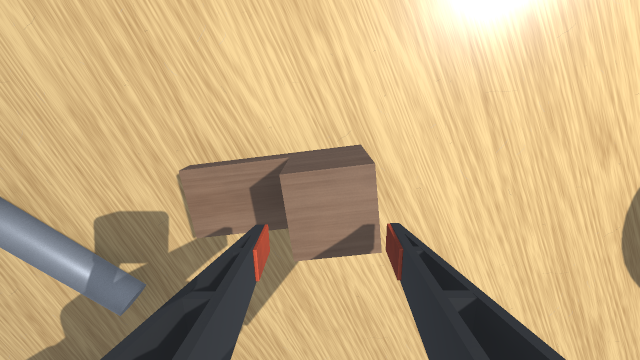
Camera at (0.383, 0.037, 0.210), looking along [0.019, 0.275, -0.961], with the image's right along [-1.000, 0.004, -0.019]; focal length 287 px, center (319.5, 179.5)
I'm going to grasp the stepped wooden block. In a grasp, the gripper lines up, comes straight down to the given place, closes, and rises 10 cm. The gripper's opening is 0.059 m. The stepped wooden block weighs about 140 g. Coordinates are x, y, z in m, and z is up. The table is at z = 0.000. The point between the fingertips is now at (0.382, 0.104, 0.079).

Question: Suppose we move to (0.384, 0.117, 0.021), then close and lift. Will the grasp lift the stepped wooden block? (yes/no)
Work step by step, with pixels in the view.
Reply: Open fingertips: (283, 216) and (366, 215)
Their height above the table: 0.021 m
Way in: a finger hits the stepped wooden block at (379, 233).
Answer: no
